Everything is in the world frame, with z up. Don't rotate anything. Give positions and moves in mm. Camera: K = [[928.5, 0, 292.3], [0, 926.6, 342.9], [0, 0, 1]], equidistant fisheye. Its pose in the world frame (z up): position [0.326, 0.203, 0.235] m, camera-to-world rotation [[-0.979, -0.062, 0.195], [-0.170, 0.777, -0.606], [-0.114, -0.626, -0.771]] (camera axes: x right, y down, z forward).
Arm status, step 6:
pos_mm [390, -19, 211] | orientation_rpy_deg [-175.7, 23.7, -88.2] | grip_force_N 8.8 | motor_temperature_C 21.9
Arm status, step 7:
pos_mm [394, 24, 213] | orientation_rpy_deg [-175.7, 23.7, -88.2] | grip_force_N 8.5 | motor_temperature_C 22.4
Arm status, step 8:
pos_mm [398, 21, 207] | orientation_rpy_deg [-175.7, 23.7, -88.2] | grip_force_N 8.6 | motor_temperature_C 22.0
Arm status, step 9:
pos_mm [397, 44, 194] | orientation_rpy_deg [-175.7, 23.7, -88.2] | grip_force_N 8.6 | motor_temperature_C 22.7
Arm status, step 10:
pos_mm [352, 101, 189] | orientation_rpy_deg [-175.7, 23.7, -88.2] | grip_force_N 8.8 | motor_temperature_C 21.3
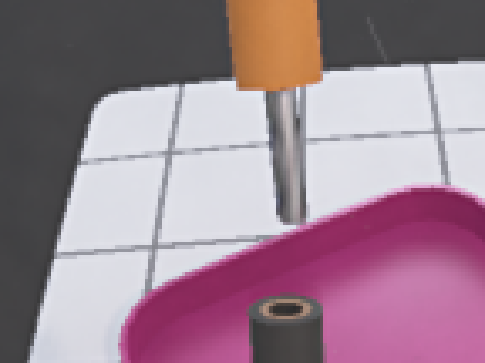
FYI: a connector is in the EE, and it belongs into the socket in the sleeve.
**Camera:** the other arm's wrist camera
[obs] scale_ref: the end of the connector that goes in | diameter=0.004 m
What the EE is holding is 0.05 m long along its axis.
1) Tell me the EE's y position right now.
101
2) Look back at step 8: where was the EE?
[398, 21, 207]
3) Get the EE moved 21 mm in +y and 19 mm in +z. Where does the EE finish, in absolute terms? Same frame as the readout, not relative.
[352, 122, 208]
